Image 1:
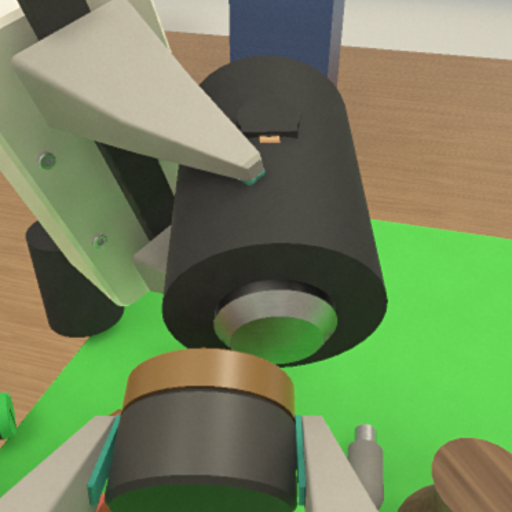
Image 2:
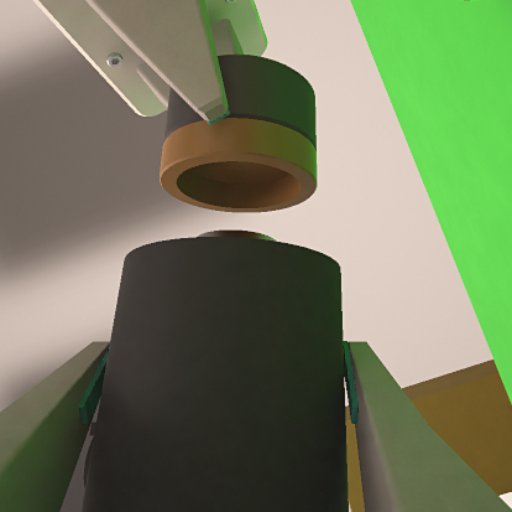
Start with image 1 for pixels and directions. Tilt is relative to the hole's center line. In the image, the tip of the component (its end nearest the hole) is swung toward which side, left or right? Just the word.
right
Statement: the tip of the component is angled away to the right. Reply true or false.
true
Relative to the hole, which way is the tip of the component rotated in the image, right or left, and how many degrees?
Right, 2 degrees
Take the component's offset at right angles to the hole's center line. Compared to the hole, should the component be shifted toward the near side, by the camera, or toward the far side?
Toward the far side, 5 mm.
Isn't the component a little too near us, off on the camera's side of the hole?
Yes
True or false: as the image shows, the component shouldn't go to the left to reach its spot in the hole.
False
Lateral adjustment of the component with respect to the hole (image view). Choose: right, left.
Left
